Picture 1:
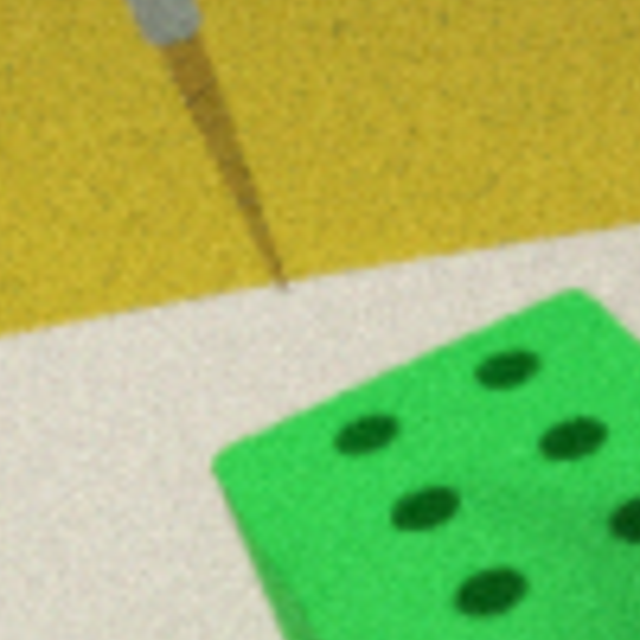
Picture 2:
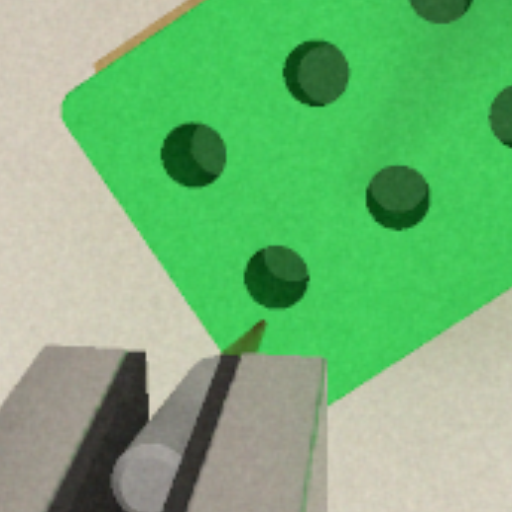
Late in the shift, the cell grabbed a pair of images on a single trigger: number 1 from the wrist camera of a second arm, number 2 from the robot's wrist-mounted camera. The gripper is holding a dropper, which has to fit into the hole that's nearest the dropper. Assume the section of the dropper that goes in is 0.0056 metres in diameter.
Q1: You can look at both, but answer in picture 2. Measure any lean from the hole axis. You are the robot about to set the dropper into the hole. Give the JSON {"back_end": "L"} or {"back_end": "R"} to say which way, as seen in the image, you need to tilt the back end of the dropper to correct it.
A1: {"back_end": "R"}

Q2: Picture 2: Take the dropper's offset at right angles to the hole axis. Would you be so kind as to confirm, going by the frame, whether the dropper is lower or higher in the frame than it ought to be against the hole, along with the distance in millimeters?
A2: Lower, 3.6 mm

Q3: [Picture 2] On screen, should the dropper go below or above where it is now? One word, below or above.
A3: above

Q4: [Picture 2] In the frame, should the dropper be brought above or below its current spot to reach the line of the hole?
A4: Above

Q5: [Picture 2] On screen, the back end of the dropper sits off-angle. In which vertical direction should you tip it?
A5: Up
